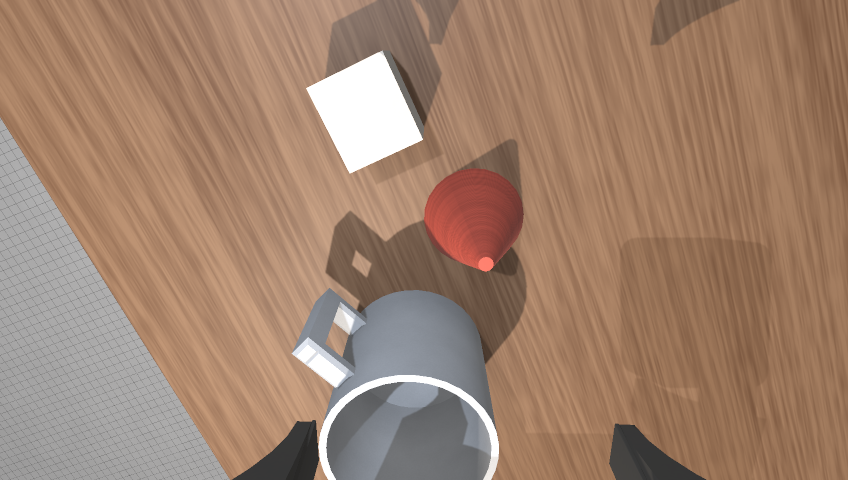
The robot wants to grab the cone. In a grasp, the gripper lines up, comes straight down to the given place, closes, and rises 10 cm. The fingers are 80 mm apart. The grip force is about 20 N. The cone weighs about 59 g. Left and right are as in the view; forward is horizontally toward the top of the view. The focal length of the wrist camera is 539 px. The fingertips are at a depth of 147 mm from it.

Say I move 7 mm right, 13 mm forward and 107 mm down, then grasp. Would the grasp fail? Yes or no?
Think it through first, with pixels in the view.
Open fingertips: (378, 255) and (555, 257)
Their height above the table: 64 mm
Way in: clear.
The fingers overlap it by 7 mm from their tips.
Width at the pads: 10 mm
Once gripped, the pads press on it about 20° from head-on.
Weight: about 59 g
Center of mass: (476, 228), 0 mm horizontally from the middle of where it's gripped
The pads can hold that.
Answer: No

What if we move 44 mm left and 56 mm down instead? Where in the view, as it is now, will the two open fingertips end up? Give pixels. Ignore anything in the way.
(228, 336) and (443, 338)

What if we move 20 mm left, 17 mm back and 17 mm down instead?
(268, 447) and (524, 450)

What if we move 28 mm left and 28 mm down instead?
(249, 380) and (497, 382)
